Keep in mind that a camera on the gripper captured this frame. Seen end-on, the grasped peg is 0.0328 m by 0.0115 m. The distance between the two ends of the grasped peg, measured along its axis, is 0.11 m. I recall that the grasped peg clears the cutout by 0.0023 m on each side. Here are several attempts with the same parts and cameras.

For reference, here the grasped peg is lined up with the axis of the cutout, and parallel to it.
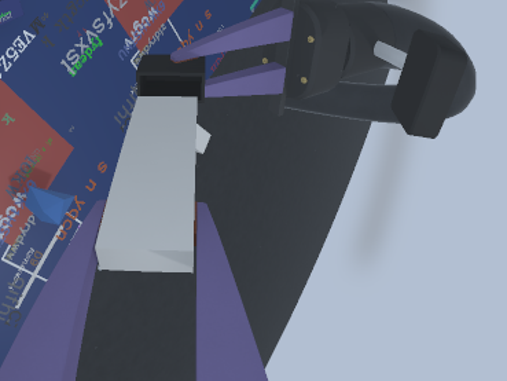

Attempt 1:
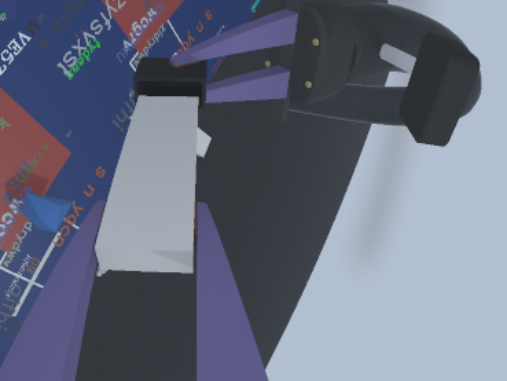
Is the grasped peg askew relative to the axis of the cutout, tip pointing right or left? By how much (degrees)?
0°

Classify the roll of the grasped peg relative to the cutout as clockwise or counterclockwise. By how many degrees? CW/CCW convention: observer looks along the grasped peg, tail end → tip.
0°
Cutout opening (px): (169, 93)
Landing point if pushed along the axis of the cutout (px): (170, 96)

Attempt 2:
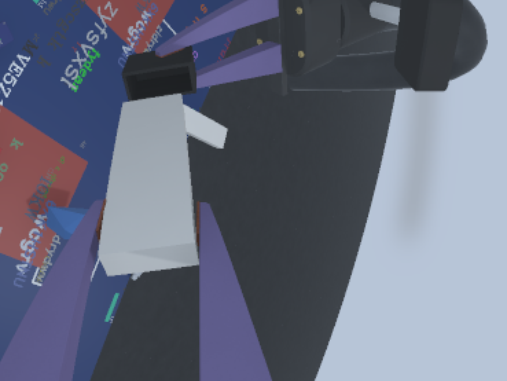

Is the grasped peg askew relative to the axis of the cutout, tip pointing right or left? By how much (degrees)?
3° left

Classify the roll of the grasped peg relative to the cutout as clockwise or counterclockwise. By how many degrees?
2° clockwise
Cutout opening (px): (159, 83)
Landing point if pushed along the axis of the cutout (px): (156, 92)

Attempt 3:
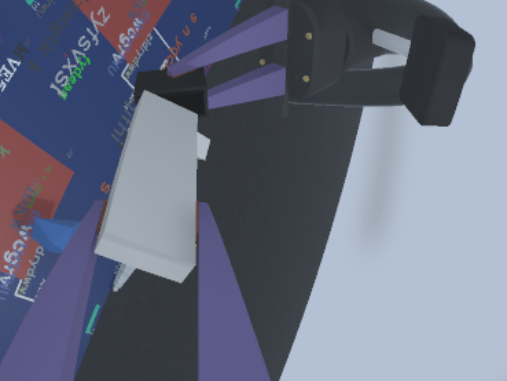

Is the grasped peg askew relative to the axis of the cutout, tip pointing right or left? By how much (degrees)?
4° right

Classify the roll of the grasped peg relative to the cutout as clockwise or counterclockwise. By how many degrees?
32° clockwise
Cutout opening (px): (171, 105)
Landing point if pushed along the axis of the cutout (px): (166, 105)

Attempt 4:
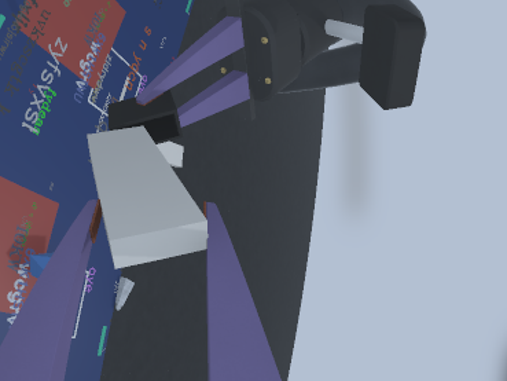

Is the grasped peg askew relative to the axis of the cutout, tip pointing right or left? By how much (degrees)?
7° left

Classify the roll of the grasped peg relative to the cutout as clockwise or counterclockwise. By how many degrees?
11° clockwise
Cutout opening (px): (146, 132)
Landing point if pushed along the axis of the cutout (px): (115, 132)

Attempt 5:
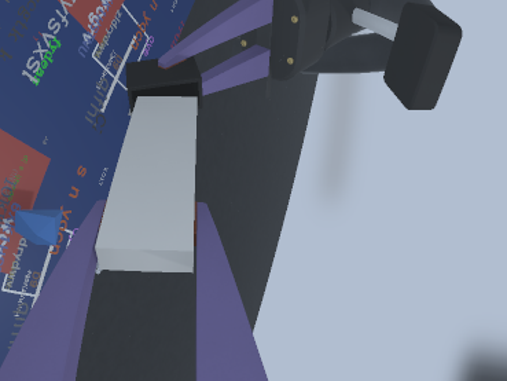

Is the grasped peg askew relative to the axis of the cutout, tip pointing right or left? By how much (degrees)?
10° right

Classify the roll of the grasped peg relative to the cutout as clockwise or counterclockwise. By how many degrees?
4° clockwise
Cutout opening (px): (166, 98)
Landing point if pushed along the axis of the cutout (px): (166, 102)
